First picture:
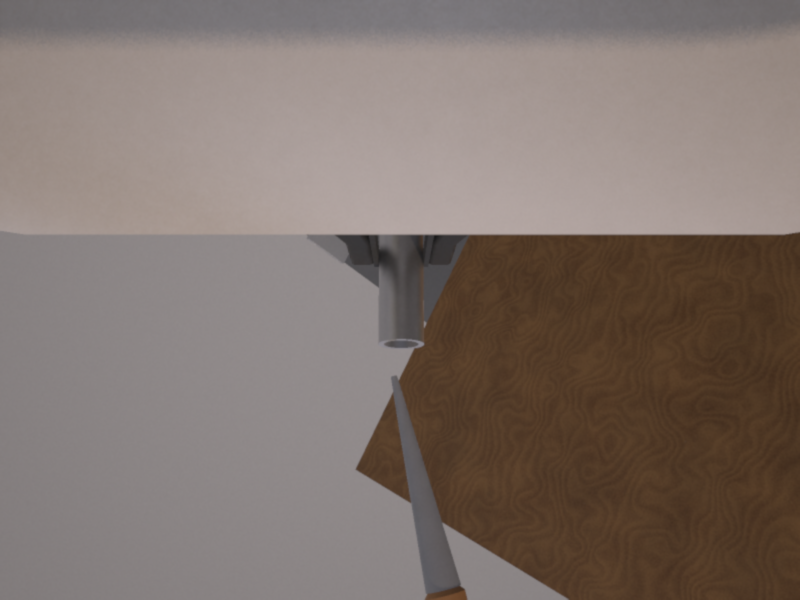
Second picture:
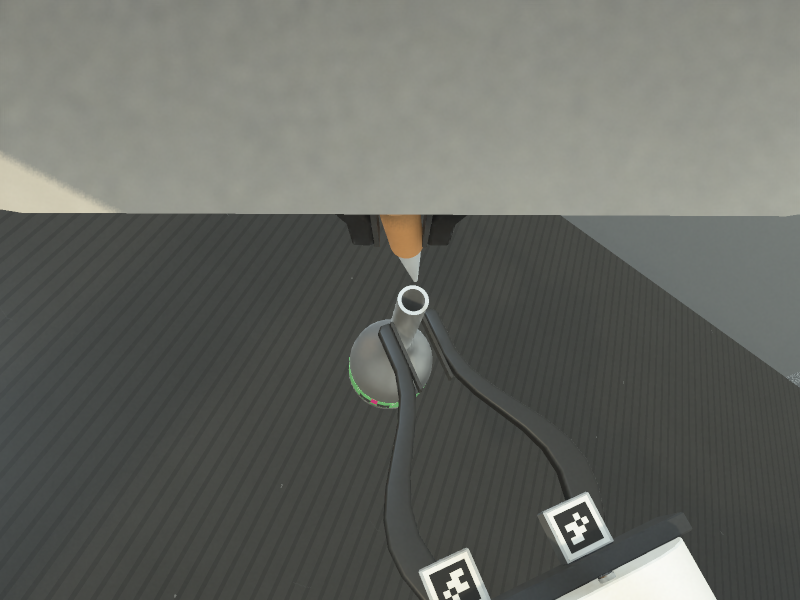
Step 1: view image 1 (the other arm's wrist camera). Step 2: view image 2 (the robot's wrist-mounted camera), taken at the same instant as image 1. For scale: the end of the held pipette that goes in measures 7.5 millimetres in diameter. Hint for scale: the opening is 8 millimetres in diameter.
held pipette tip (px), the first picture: [393, 376]
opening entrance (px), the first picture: [401, 344]
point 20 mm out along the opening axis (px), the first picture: [401, 433]
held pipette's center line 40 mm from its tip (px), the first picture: [436, 558]
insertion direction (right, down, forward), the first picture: [0.00, -0.96, 0.29]
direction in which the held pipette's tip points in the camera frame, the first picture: [-0.22, -0.90, 0.37]
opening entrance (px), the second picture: [413, 300]
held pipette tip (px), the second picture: [415, 279]
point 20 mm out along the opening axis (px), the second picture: [421, 277]
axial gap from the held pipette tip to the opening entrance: 6.7 mm
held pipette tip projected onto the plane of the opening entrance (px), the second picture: [412, 287]
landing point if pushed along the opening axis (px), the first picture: [394, 348]

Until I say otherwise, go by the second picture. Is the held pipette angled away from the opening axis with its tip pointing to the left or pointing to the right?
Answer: right

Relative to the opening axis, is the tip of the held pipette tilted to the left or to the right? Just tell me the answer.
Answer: right

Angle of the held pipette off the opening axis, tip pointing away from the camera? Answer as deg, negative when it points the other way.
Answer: 12.7

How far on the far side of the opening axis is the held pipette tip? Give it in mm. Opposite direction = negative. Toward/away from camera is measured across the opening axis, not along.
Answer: 4.4

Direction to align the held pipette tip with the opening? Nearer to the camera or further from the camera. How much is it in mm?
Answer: nearer, 4.4 mm

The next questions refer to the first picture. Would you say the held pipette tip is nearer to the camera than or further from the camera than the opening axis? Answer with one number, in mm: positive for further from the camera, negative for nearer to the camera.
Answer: 4.3

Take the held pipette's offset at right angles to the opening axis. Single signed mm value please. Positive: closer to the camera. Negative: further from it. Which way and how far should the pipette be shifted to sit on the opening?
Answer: 4.3
